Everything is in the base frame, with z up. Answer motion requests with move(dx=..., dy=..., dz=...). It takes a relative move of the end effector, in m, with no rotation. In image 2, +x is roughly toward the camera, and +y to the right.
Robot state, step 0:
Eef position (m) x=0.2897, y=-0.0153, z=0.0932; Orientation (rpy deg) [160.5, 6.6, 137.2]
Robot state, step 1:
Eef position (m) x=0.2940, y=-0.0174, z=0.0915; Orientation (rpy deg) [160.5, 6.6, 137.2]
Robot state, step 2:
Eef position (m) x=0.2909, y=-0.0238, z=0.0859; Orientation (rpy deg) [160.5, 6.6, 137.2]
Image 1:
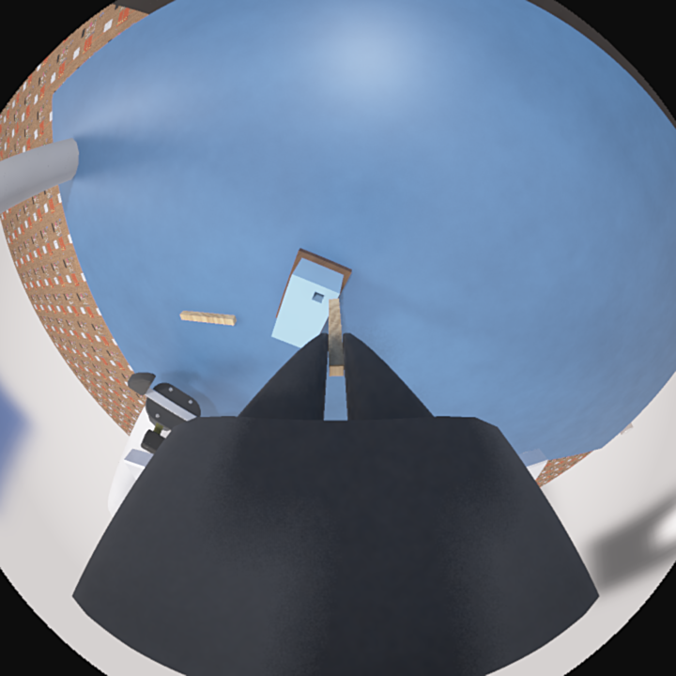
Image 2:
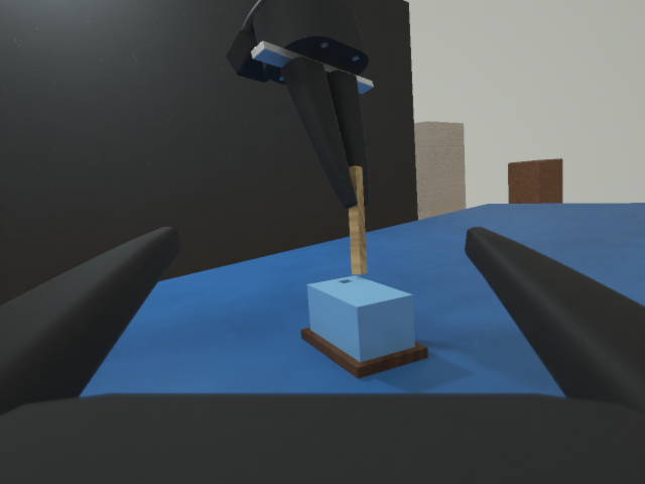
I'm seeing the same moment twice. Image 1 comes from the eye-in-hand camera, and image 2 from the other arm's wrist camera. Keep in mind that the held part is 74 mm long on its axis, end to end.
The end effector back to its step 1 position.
move(dx=0.0031, dy=0.0064, dz=0.0056)
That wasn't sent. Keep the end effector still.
move(dx=0.0000, dy=0.0000, dz=0.0000)
